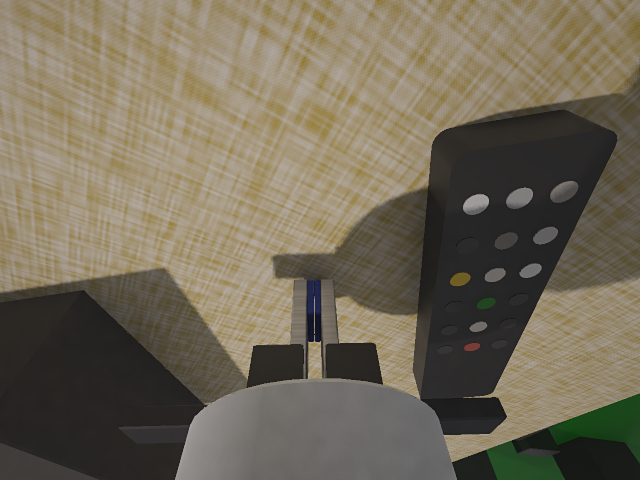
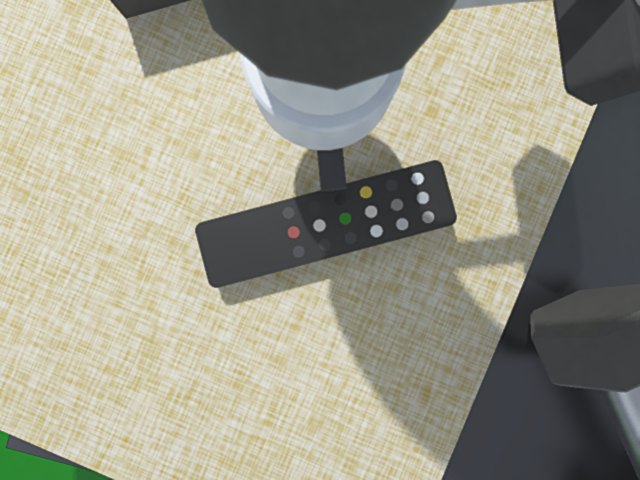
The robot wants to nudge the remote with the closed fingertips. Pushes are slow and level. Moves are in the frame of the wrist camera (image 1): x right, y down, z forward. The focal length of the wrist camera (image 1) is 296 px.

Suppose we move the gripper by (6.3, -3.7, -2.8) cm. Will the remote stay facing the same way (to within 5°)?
No.

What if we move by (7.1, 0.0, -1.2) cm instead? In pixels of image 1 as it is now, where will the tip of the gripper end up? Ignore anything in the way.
(496, 300)

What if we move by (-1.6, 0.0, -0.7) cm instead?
(273, 298)
